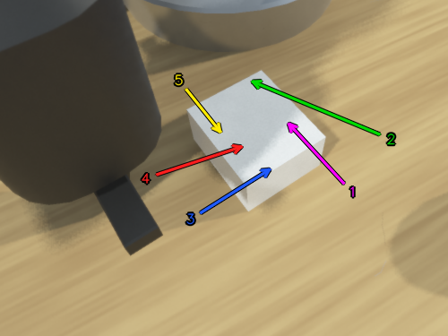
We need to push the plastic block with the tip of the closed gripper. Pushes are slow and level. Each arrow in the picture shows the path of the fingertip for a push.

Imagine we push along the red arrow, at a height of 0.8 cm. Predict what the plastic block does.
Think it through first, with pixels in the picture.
The push goes from (157, 174) to (241, 146).
In the picture, it goes mostly right.
The center of mass is at (255, 138).
The push's line passes through the center of mass.
Pushing right, through the center of mass, slides it with almost no turn.
Answer: It slides along with almost no turn.
